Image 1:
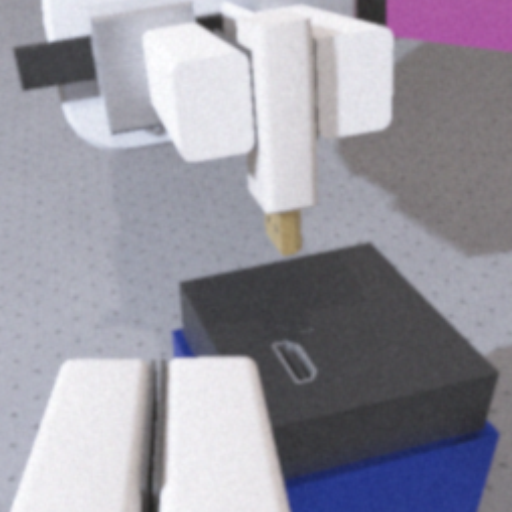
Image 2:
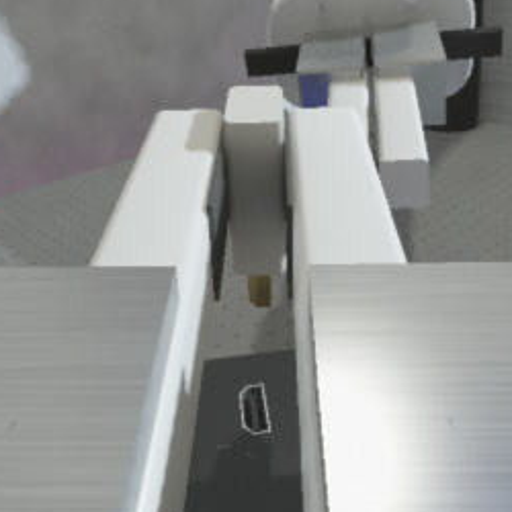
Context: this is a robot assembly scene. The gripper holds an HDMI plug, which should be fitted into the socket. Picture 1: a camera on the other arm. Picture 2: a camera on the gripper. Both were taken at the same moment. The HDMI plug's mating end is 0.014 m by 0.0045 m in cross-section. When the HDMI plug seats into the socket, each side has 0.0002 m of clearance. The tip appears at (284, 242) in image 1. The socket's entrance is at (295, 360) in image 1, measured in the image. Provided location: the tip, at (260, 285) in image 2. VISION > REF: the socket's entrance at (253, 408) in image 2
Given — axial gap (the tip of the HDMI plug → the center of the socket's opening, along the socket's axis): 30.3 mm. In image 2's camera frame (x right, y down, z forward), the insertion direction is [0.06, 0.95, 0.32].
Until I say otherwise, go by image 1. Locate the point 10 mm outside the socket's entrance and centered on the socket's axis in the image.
(297, 324)
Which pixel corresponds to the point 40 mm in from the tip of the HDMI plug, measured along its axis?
(272, 18)
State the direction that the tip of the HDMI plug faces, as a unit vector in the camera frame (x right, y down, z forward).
[0.13, 0.83, 0.55]
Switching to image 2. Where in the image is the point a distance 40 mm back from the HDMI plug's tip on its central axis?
(254, 103)
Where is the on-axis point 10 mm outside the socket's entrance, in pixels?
(250, 370)
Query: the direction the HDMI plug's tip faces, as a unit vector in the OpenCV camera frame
[0.02, 0.89, 0.46]
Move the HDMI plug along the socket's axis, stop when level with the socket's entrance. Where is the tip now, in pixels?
(269, 406)
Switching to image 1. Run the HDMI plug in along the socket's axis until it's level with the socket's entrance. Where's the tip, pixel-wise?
(281, 364)
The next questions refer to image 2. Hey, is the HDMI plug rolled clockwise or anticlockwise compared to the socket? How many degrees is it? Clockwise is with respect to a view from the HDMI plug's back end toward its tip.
clockwise, 8 deg
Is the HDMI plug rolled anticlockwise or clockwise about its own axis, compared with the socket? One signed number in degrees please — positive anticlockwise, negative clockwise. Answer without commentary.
-8
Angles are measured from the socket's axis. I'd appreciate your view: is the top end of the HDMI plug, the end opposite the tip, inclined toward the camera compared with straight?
Yes
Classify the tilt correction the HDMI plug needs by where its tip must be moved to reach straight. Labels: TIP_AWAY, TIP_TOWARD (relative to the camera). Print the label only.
TIP_TOWARD
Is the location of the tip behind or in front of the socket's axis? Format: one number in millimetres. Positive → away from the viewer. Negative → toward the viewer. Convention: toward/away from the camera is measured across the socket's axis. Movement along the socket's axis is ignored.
0.2
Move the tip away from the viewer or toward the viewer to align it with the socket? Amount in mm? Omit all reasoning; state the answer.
toward, 0.2 mm
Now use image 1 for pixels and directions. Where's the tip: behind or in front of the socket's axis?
in front
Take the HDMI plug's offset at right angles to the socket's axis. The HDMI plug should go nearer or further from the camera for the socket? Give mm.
Further, 1.3 mm.
